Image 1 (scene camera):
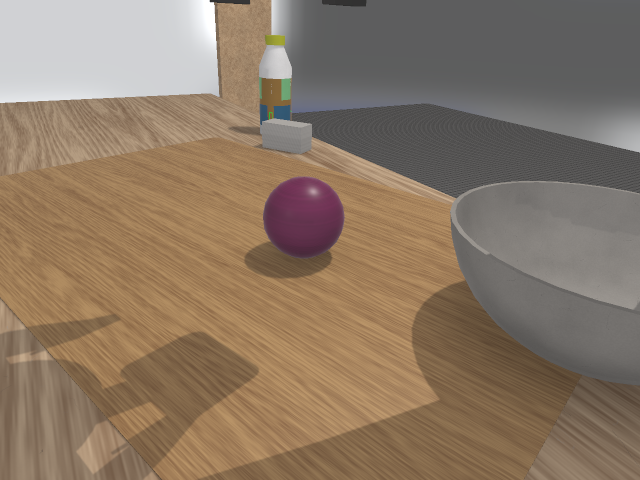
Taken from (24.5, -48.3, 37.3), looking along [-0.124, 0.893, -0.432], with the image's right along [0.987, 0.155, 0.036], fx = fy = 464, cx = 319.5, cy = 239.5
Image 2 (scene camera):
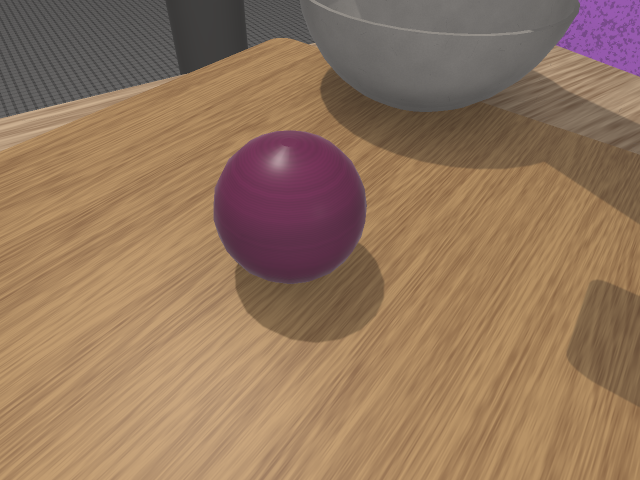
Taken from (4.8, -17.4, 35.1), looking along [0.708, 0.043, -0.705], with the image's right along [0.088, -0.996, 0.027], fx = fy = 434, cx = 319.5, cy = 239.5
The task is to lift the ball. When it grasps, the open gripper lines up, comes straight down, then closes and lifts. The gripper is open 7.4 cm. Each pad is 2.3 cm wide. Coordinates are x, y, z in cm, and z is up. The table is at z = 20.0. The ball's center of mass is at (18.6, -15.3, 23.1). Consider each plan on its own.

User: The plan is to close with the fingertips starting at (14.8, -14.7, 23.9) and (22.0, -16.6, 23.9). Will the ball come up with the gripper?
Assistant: Yes

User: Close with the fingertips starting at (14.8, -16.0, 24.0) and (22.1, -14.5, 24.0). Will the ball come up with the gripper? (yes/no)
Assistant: yes

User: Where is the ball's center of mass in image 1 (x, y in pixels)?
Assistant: (303, 217)
